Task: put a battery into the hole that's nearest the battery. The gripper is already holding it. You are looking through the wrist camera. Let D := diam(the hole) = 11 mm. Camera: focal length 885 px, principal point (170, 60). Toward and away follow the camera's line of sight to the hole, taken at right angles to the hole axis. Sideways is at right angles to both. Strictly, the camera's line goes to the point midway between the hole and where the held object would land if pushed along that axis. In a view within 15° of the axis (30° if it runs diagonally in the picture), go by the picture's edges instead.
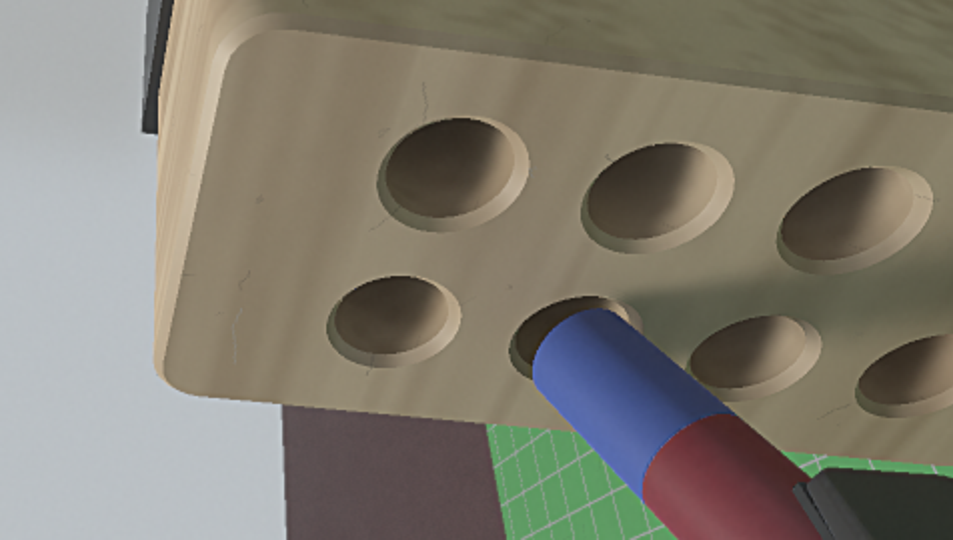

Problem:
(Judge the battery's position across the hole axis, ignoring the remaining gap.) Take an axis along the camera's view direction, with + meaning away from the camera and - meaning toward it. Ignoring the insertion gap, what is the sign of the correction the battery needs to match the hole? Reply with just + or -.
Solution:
+

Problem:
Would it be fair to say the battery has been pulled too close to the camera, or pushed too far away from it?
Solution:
pulled

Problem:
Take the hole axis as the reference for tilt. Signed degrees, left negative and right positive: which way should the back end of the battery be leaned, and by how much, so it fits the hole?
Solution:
-19°
